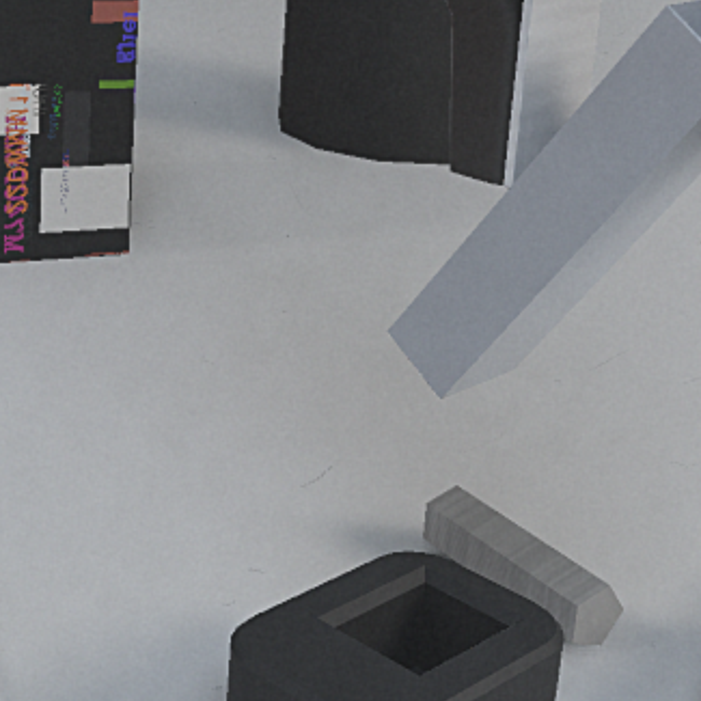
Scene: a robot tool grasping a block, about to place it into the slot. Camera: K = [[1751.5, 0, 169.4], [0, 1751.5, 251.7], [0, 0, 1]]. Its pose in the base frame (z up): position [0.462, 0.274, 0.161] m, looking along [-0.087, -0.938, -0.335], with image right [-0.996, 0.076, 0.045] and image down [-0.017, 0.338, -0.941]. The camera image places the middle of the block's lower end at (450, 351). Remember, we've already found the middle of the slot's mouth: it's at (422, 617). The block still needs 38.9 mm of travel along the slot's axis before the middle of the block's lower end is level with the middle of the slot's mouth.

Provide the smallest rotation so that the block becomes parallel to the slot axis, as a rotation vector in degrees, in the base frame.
[25, 23, 0]
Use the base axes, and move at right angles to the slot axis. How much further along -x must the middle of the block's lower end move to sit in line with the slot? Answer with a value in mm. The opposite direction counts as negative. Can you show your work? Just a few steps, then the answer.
Move right ≈ 0.1 mm, along [-0.96, 0.26, 0.00]
Move to the far side ≈ 0.2 mm, along [-0.26, -0.96, 0.00]
x: 0.1 × -0.96 + 0.2 × -0.26 = -0.1 mm
Answer: 0.1
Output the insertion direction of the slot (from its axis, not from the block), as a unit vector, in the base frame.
[0.00, 0.00, -1.00]
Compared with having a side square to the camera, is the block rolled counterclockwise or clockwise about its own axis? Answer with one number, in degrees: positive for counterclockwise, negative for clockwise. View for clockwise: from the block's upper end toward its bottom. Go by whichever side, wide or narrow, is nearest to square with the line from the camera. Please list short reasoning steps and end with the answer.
Across its bottom, its midline runs from (424, 319) to (476, 385)
Square to the camera, that would run from (417, 323) to (483, 381)
So it's rolled about 17° clockwise
Answer: -17
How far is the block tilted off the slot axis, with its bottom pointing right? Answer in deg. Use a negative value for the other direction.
-28
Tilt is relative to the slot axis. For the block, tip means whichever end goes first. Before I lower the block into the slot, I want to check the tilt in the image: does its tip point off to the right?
No
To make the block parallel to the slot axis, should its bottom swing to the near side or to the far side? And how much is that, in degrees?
near side, 20 deg
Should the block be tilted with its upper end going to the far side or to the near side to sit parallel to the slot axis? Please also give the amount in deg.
far side, 20 deg
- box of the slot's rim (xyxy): [333, 572, 511, 667]
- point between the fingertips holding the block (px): (637, 204)
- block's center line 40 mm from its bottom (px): (643, 138)
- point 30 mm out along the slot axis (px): (444, 414)
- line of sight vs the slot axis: 59 deg
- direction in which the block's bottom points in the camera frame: [-0.44, 0.64, 0.63]
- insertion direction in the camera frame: [-0.05, 0.94, 0.33]
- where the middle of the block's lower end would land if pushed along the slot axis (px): (421, 618)
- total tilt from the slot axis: 34 deg
